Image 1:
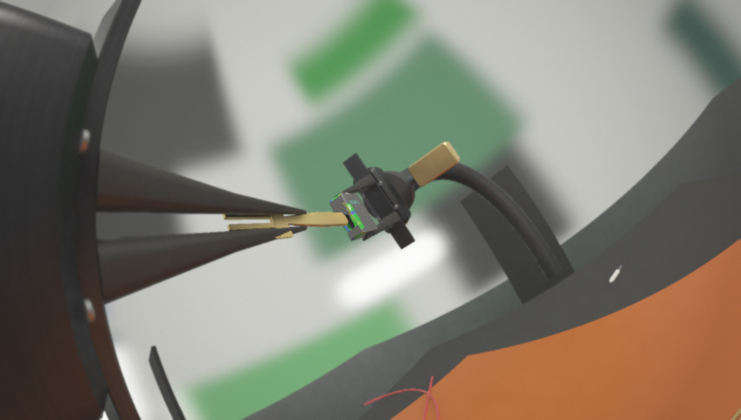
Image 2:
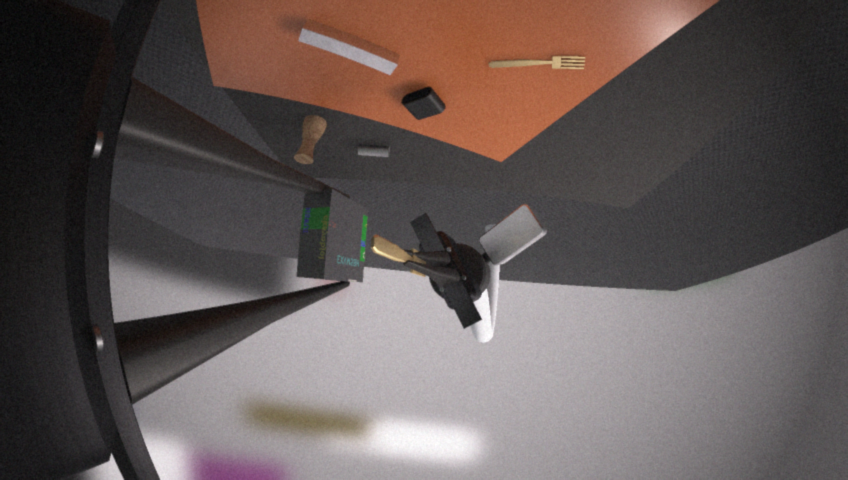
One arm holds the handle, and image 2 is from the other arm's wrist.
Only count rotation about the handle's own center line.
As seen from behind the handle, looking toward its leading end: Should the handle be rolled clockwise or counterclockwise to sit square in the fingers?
Clockwise
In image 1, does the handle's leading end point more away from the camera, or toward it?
Away
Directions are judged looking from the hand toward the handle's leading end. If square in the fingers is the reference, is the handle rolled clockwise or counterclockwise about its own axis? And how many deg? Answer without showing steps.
Counterclockwise, 29°
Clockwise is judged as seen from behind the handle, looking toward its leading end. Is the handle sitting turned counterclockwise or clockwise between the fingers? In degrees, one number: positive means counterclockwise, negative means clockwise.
29
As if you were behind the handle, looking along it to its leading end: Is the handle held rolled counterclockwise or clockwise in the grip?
Counterclockwise
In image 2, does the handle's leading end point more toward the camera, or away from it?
Toward
